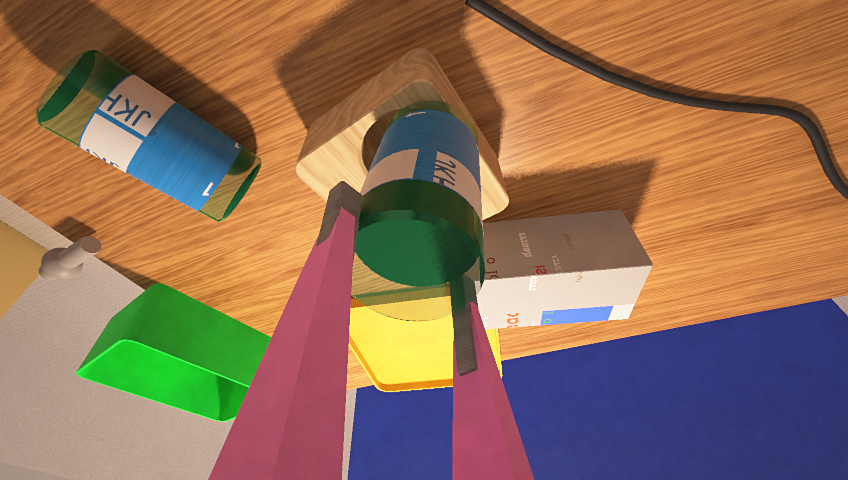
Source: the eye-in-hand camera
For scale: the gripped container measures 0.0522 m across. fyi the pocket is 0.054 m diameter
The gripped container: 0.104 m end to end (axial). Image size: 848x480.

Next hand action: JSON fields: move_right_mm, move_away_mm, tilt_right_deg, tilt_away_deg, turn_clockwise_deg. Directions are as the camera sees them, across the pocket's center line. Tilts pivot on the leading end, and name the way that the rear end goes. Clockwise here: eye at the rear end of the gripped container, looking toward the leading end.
{"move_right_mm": -13.1, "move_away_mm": 8.4, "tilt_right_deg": 6, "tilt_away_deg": 7, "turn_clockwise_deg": 0}
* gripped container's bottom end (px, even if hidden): (430, 146)
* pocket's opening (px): (407, 156)
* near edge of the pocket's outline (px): (405, 112)
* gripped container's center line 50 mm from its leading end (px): (422, 193)
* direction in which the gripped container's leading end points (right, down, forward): [0.11, -0.62, 0.77]
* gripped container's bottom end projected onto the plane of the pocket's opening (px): (430, 142)
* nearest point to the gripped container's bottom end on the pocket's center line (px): (407, 160)
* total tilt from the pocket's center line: 9°
